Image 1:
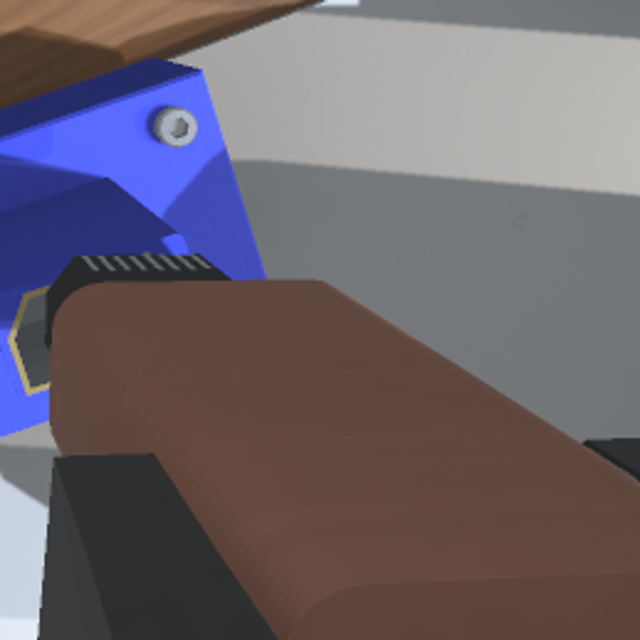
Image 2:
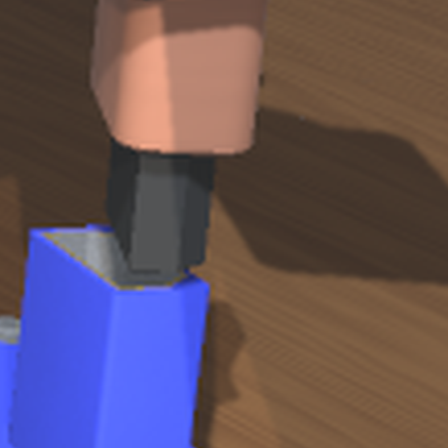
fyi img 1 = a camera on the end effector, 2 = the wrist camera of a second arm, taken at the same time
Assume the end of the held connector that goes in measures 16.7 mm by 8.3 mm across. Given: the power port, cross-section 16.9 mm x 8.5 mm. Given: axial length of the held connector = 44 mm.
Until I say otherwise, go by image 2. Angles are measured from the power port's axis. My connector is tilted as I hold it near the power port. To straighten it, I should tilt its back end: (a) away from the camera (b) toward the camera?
a
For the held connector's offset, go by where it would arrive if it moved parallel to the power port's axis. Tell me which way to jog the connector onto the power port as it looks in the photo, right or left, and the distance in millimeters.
Left, 3.6 millimeters
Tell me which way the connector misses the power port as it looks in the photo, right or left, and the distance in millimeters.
Right, 3.6 millimeters
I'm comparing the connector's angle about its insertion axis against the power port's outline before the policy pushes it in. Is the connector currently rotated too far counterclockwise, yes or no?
No.
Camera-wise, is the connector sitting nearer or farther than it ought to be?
nearer
